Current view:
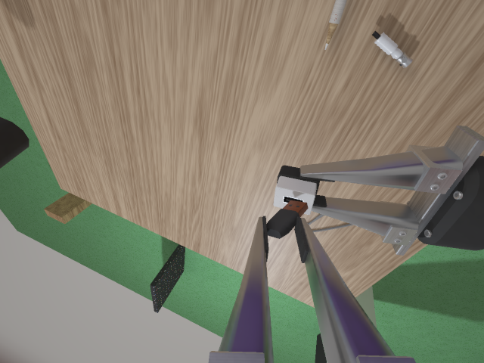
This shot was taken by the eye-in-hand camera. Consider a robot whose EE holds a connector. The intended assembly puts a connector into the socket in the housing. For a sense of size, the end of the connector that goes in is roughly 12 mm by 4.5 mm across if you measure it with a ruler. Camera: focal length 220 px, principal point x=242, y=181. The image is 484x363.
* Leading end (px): x=299, y=204
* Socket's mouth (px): x=293, y=201
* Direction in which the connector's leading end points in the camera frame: [0.65, -0.46, 0.61]
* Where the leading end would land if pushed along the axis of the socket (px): x=300, y=199
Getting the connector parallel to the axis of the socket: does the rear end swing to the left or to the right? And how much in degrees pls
20.1 deg right
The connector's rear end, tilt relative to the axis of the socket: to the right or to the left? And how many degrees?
20.1 deg left
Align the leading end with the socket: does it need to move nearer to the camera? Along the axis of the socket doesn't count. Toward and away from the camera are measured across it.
No
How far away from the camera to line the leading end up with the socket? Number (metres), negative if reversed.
0.0028
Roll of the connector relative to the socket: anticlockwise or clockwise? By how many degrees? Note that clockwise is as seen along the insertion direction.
23.0 deg anticlockwise
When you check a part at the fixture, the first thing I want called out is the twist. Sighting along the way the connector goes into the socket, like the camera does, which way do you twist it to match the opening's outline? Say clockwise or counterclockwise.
clockwise
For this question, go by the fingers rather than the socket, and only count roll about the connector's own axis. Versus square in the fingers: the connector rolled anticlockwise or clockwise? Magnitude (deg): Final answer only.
23.3 deg anticlockwise
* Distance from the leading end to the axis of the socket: 0.0052 m
